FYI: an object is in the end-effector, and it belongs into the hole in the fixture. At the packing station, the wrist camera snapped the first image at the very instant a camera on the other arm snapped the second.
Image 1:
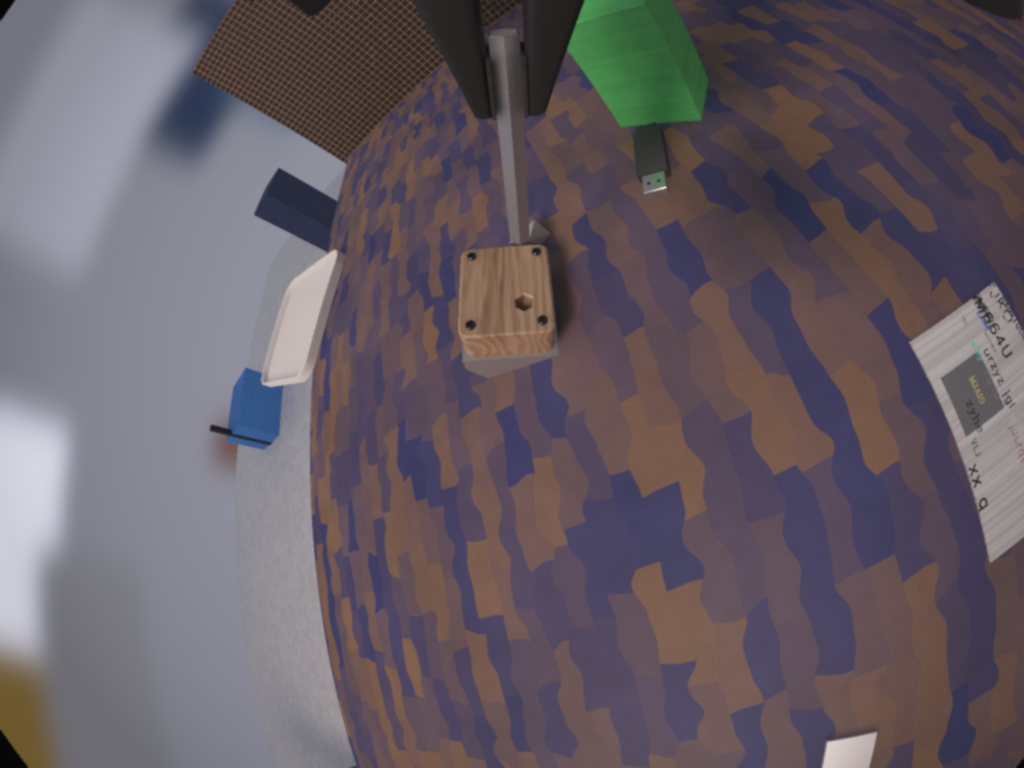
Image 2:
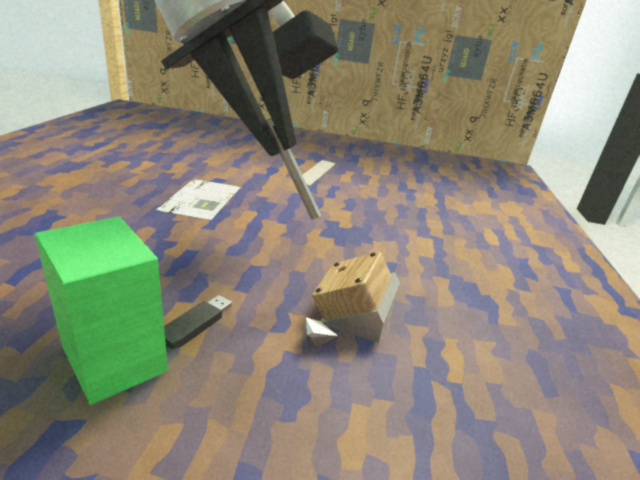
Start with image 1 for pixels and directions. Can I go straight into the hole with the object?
Yes. It's lined up and straight, so guide it straight in.
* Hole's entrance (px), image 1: (524, 302)
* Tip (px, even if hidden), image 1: (519, 237)
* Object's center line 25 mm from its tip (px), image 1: (515, 183)
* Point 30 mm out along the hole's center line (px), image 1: (520, 259)
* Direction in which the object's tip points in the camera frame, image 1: [0.04, 0.37, 0.93]
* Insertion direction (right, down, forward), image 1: [0.04, 0.37, 0.93]
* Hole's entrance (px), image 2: (341, 269)
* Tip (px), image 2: (316, 217)
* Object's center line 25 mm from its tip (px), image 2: (301, 185)
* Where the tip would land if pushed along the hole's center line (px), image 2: (340, 269)
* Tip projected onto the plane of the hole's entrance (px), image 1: (524, 302)
